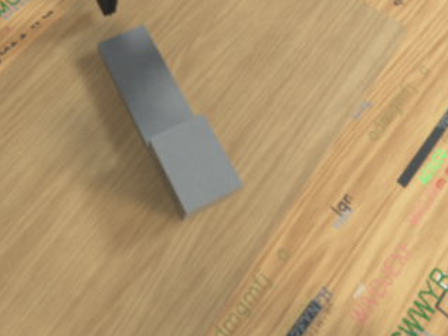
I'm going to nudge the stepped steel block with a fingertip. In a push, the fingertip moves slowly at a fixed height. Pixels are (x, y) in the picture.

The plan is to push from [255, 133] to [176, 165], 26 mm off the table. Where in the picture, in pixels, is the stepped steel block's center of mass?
[171, 131]

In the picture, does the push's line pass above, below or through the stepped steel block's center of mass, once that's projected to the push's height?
Below it

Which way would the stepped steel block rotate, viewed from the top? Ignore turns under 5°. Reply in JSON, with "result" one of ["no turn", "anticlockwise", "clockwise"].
{"result": "clockwise"}
